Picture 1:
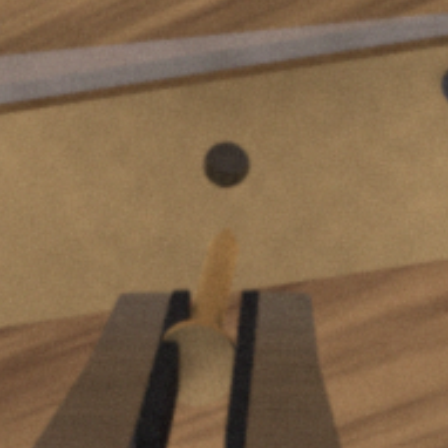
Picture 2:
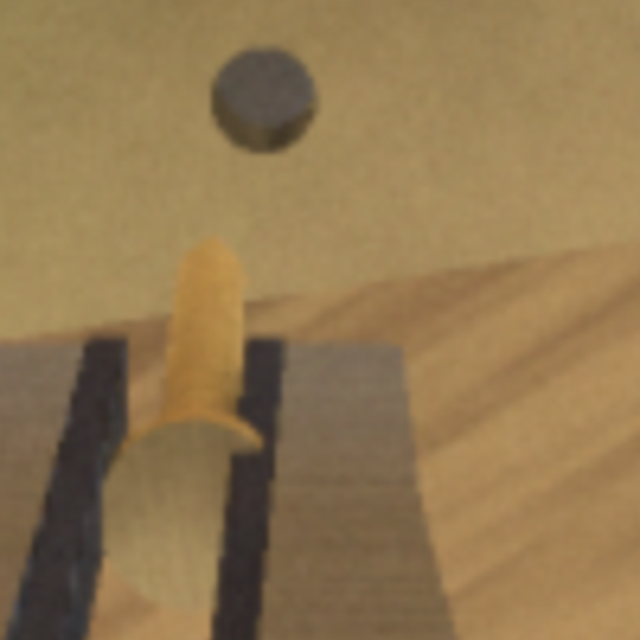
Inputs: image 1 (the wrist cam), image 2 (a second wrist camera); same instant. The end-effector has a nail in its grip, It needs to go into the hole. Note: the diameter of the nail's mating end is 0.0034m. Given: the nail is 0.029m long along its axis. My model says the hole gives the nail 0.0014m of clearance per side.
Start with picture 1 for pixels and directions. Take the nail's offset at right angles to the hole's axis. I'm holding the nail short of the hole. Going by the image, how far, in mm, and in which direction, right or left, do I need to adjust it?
1.5 mm, left
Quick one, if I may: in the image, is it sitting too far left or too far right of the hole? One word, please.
right
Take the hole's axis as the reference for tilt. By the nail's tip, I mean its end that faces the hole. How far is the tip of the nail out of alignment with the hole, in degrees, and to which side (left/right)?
2 degrees, right
